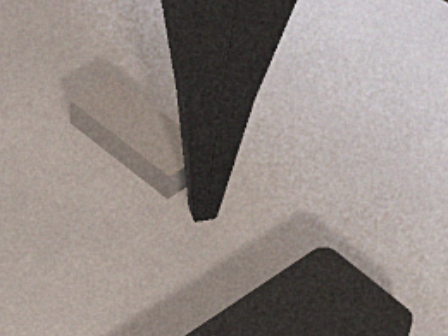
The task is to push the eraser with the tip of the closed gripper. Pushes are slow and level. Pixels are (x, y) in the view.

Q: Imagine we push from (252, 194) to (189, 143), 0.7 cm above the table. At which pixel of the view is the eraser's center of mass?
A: (139, 135)

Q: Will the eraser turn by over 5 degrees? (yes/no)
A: yes
